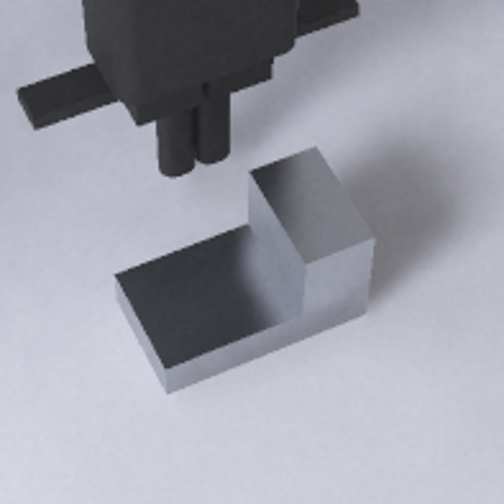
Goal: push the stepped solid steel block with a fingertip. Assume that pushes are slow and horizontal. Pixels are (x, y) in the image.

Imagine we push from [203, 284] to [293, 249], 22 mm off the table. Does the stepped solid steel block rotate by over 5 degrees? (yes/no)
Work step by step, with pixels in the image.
In the image, it goes mostly right.
The center of mass is at [266, 270]. Projected to the push's height, it's at [267, 259].
The push's line passes through the center of mass.
Pushing right, through the center of mass, slides it with almost no turn.
Answer: no
